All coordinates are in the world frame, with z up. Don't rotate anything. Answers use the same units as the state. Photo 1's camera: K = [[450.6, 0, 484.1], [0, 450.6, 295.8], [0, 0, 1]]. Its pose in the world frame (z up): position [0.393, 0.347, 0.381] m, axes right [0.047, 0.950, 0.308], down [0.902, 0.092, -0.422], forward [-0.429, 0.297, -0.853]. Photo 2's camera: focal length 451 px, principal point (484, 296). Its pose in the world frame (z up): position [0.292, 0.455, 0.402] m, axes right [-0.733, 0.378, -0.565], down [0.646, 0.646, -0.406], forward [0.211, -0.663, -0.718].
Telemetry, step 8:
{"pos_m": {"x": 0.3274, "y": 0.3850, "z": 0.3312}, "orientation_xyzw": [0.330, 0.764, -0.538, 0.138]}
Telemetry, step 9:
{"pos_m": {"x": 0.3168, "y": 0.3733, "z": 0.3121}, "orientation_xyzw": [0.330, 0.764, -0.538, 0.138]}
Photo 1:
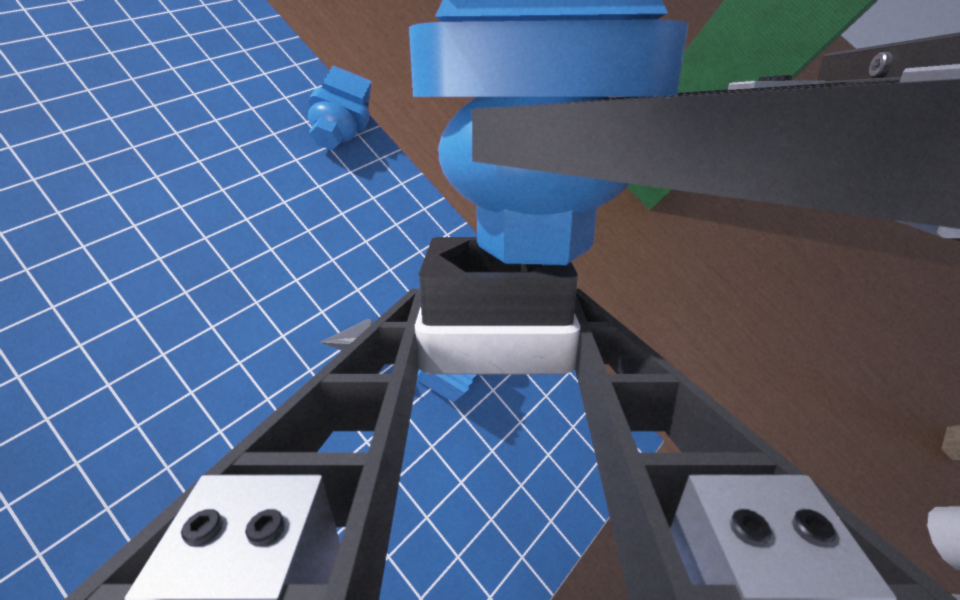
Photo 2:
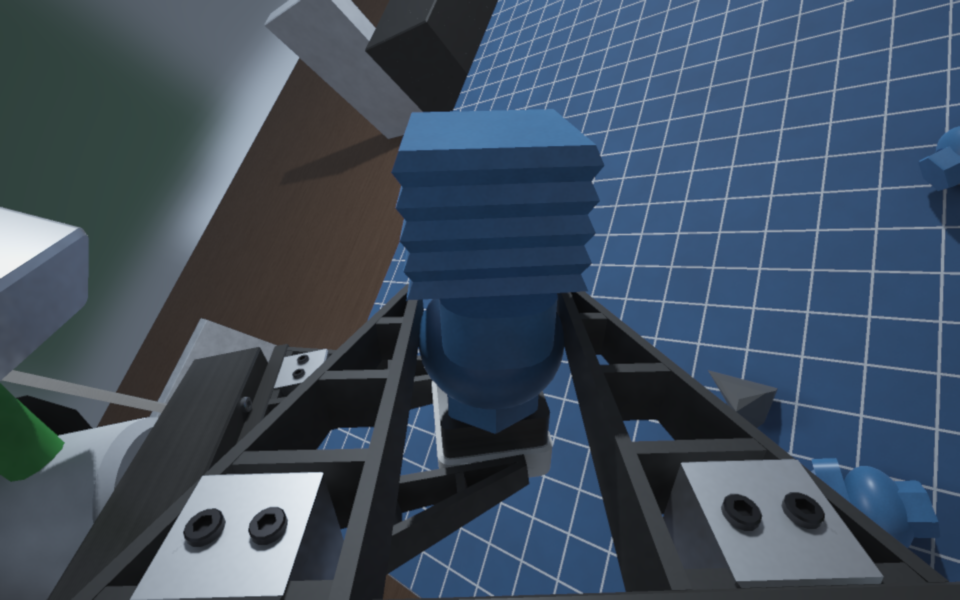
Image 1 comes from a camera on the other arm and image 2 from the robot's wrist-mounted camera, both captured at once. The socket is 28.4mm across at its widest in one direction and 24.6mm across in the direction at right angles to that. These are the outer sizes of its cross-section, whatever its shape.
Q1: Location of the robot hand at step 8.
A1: {"x": 0.3274, "y": 0.3850, "z": 0.3312}

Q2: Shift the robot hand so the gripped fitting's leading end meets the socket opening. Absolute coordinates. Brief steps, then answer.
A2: Now at {"x": 0.3168, "y": 0.3733, "z": 0.3121}
Move by {"x": 0.0005, "y": -0.0082, "z": -0.0043}
x: 0.3168 + 0.0005 = 0.3173
y: 0.3733 - 0.0082 = 0.3651
z: 0.3121 - 0.0043 = 0.3078
=> {"x": 0.3173, "y": 0.3651, "z": 0.3078}
